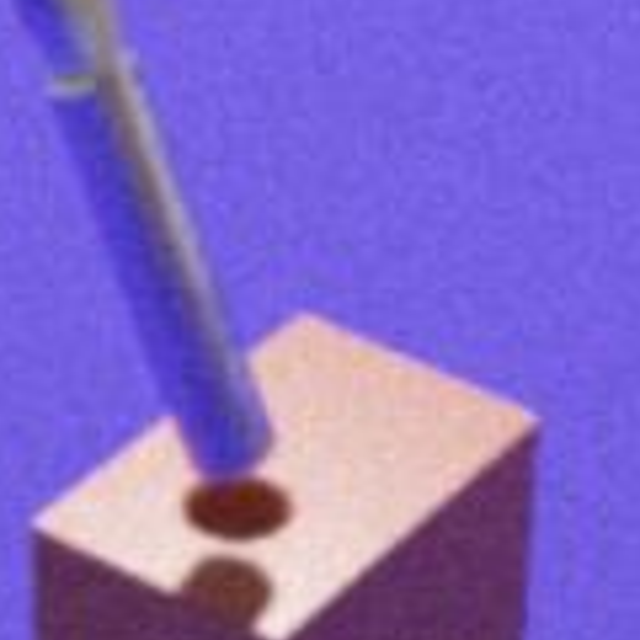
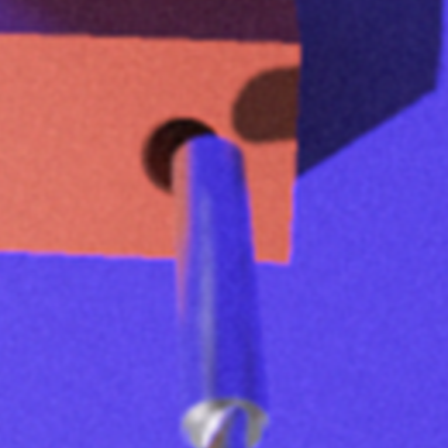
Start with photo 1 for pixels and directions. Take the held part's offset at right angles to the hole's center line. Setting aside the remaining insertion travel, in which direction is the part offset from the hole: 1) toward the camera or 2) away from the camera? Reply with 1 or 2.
1
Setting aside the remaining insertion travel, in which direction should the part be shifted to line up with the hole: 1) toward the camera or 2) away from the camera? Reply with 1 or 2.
2
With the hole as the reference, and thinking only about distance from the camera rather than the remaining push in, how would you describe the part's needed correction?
Further from the camera
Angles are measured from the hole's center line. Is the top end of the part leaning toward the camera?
No
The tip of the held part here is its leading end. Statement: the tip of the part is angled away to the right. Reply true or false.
true
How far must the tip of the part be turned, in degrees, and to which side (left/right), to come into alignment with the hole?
19.4 degrees, left
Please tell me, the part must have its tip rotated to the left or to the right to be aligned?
To the left.
